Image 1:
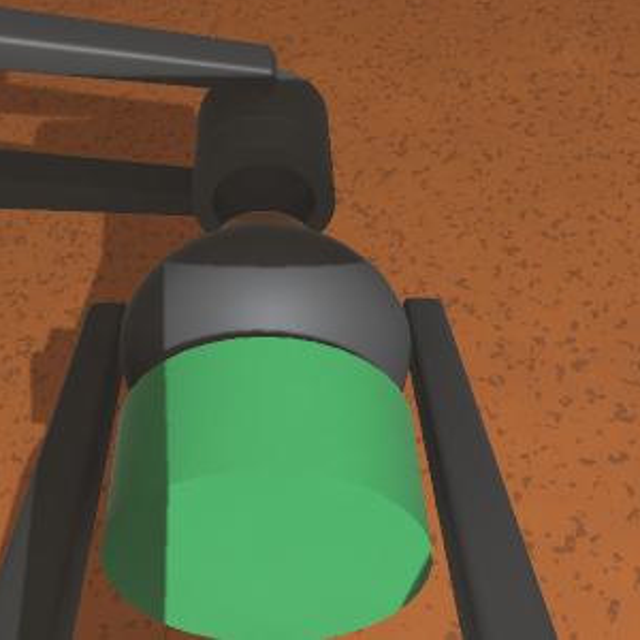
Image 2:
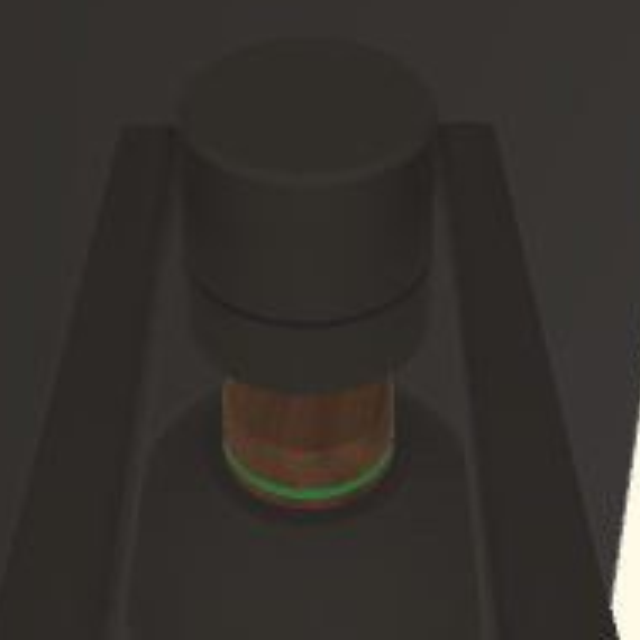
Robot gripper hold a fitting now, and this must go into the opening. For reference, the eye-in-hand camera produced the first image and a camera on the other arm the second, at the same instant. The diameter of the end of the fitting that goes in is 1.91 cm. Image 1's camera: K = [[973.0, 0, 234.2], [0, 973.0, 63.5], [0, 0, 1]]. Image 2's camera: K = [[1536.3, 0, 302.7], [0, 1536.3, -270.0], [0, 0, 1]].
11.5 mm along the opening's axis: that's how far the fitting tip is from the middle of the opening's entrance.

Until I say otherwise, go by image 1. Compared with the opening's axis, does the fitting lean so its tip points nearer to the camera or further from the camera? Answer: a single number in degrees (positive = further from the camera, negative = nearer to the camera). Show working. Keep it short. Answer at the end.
If it were straight, the fitting would be seen about 46° from end-on
It's seen about 46° from end-on
Its tail end leans 46 - 46 = 0°
Final answer: 0
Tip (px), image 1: (264, 248)
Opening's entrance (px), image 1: (263, 203)
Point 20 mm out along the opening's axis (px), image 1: (264, 284)
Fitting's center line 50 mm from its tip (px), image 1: (266, 519)
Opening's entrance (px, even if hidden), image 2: (308, 304)
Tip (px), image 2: (308, 388)
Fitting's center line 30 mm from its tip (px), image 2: (309, 593)
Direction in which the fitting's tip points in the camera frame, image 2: [-0.01, -0.94, -0.33]
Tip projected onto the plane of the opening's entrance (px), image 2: (307, 304)
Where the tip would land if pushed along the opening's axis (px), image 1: (263, 203)

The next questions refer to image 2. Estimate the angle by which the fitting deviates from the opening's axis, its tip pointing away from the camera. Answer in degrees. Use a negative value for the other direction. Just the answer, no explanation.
0
